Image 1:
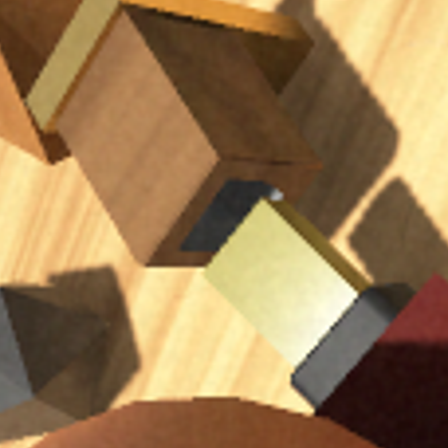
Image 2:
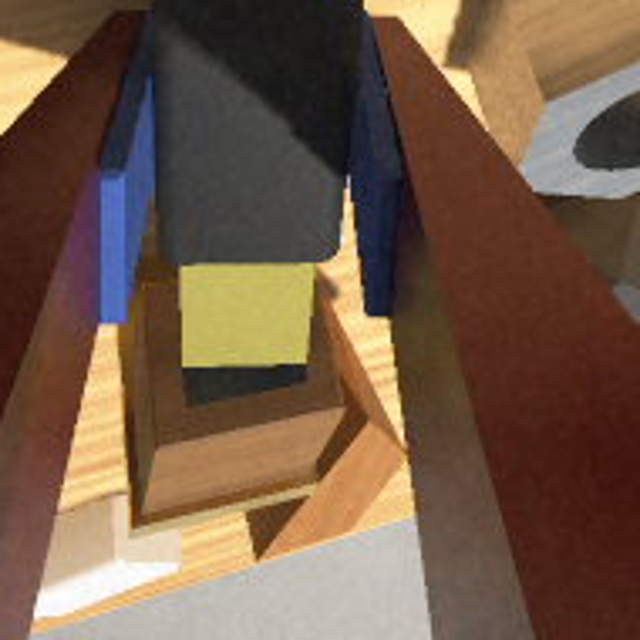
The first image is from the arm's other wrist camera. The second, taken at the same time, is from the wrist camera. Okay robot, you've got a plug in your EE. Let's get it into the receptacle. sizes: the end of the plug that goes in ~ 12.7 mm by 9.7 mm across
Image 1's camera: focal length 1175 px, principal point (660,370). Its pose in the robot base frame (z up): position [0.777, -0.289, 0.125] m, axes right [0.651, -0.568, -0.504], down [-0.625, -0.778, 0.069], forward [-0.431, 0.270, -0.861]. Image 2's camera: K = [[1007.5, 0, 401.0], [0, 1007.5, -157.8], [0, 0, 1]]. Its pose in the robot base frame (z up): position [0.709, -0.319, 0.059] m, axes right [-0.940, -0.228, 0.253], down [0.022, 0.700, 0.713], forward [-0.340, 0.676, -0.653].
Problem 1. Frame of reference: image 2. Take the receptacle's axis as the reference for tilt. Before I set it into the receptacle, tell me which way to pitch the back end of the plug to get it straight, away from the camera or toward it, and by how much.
Toward the camera by 12°

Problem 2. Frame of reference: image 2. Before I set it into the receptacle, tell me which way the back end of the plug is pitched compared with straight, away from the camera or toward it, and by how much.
Away from the camera by 12°

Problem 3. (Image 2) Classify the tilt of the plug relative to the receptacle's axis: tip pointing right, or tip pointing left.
right

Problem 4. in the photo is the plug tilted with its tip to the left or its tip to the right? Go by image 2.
right

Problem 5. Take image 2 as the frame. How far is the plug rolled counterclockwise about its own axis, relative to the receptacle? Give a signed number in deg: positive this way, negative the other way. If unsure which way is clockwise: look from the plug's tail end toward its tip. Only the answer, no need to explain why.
-12

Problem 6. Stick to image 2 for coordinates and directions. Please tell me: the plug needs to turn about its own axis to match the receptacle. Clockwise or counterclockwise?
counterclockwise

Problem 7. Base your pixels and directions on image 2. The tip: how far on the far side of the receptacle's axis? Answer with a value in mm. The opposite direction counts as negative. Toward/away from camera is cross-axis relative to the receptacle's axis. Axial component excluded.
1

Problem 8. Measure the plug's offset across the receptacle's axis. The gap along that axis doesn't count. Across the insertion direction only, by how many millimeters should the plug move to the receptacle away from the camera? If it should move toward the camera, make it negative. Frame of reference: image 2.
-1 mm

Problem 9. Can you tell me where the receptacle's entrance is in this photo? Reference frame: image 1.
(234,217)

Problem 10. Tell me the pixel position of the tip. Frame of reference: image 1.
(251,235)

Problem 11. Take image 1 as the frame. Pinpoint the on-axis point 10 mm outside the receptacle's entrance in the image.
(272,276)

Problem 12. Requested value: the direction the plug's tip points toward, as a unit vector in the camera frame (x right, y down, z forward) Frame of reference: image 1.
[-0.72, -0.70, 0.05]

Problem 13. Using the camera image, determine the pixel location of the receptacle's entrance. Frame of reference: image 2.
(241,345)

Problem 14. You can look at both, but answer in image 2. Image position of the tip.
(246,324)

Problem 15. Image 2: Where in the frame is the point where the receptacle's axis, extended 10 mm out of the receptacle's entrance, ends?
(253,310)

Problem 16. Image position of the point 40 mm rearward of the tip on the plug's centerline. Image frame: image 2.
(257,39)

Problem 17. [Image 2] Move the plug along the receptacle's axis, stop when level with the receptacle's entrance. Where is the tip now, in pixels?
(243,333)

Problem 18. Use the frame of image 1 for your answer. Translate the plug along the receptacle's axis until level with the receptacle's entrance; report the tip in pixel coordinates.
(240,219)
